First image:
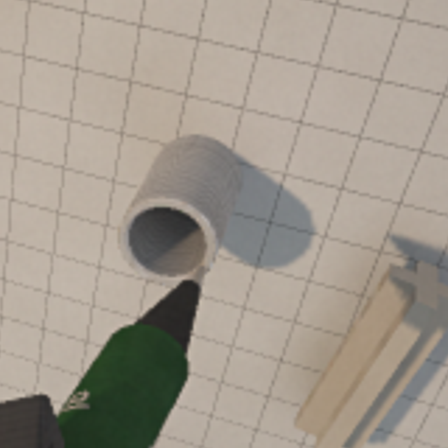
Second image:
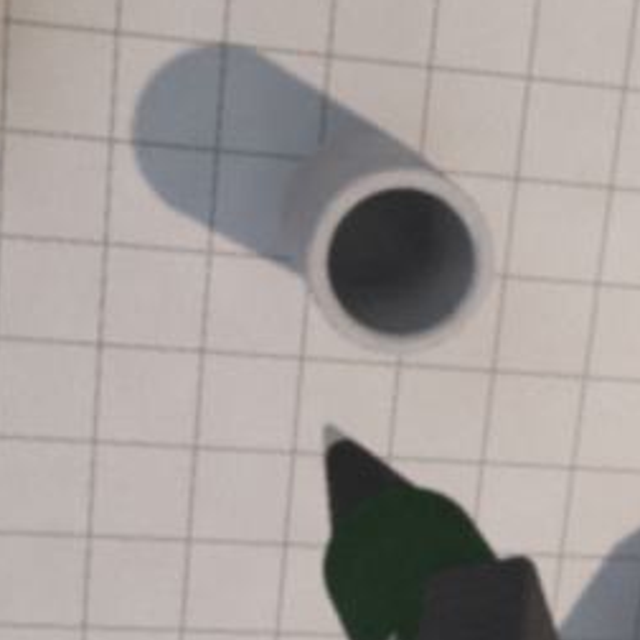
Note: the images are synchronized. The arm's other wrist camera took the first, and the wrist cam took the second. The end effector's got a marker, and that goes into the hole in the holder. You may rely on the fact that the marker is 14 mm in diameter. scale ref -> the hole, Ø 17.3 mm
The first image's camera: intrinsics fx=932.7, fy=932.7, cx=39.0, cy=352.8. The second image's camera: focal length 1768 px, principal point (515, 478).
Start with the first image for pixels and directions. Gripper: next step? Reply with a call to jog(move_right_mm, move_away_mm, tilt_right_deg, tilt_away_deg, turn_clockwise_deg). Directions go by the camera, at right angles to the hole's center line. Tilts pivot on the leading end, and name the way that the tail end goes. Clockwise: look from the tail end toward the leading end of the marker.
jog(-8.4, 14.4, 5, 3, 0)
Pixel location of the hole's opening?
(166, 244)
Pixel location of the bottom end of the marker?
(201, 269)
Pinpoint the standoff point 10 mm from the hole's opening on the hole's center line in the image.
(155, 268)
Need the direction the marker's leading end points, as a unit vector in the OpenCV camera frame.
[0.40, -0.52, 0.76]
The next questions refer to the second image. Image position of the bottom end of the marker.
(328, 429)
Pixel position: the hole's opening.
(402, 263)
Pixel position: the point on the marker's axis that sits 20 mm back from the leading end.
(370, 504)
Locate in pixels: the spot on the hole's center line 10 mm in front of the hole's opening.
(416, 281)
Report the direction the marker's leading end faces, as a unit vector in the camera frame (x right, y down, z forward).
[-0.29, -0.37, 0.88]
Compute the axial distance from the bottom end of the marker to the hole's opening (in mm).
25 mm
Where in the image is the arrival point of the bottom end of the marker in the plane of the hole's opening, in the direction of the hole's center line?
(302, 369)
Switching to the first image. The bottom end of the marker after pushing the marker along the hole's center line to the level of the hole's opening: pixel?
(227, 204)
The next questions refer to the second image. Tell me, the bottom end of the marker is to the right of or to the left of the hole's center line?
left
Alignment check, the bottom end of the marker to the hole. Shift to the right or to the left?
right
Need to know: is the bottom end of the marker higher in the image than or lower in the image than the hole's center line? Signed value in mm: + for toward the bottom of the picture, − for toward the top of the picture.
+12
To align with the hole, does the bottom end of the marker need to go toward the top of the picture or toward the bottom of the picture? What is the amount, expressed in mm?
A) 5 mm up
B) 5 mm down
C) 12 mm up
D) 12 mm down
C
